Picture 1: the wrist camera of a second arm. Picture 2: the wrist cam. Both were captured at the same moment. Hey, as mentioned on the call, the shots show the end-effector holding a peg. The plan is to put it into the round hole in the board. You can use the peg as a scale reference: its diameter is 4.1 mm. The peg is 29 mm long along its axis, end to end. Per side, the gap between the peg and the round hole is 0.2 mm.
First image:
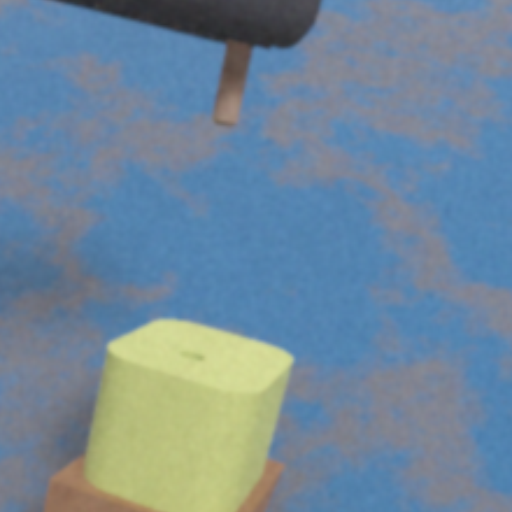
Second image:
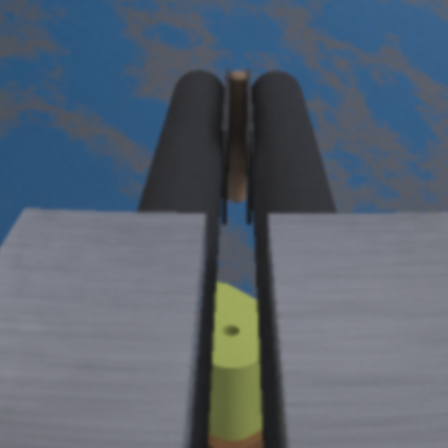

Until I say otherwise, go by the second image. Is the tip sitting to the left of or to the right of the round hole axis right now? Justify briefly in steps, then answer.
Tip at (236, 200), round hole at (230, 330)
Gap along the axis ≈ 37.8 mm
Pushed straight in, it lands at (234, 341)
Its miss has a component of 4.5 px to the right
Scale that way ≈ 4.11 px/mm
Offset = 4.5 / 4.11 = 1.1 mm
Answer: right
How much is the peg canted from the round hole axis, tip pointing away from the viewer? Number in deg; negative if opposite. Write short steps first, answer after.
Tip at (236, 200)
20 mm back along its center line: (238, 114)
If it were straight, that would be at (237, 113)
The difference has a component of 0.8 px toward the viewer
At about 1.48 px/mm, that's 0.8 / 1.48 = 0.5 mm
Its rear end leans asin(0.5 / 20) = 1° that way, so its tip points away from the viewer
Answer: 1
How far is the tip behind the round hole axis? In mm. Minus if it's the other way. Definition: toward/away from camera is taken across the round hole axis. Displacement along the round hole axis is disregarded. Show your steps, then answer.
The second image: tip at (236, 200), round hole at (230, 330)
The first image: tip at (223, 125), round hole at (191, 355)
Let g be the gap along the axis, d the offset away from the second image's camera, and s the offset to the right in the second image
s ≈ 1.1 mm
In the second image it looks 28.5 mm out along the axis: 0.82 g + 0.57 d = 28.5
In the first image it looks -3.2 mm across the axis (right is positive): 0.83 d + 0.55 s = -3.2
Solving: g = 37.9 mm, d = -4.6 mm
Answer: -4.6
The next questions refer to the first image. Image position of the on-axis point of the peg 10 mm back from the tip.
(237, 56)
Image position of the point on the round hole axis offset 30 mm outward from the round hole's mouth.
(232, 178)
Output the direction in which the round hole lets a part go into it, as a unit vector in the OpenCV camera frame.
[-0.19, 0.93, 0.32]
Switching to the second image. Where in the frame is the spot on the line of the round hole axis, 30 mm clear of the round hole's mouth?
(231, 222)
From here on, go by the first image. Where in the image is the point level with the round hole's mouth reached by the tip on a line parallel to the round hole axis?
(171, 356)
